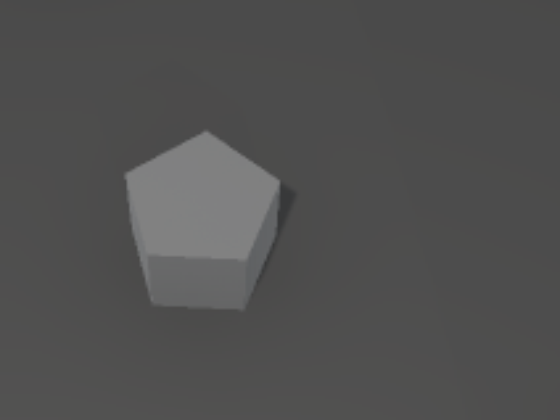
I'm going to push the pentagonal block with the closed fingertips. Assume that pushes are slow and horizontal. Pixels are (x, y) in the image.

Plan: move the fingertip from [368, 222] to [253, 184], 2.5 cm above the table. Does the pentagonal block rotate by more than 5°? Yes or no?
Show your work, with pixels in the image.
In the image, it goes mostly left.
The center of mass is at [201, 226]. Projected to the push's height, it's at [201, 210].
The push's line passes above the center of mass.
Pushing left, above the center of mass, turns it counterclockwise.
Answer: Yes
